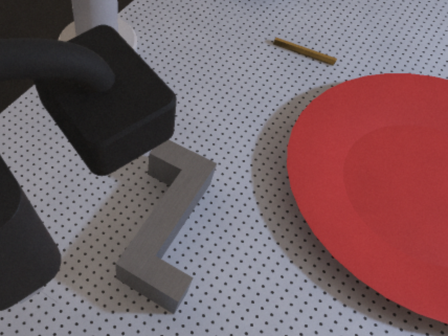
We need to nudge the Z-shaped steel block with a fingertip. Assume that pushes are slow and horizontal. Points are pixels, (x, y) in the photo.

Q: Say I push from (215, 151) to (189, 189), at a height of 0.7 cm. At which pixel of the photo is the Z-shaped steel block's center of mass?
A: (167, 219)

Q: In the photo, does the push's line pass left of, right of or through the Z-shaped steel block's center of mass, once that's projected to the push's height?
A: Through it

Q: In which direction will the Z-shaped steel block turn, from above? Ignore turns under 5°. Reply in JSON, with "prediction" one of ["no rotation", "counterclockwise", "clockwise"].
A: {"prediction": "no rotation"}
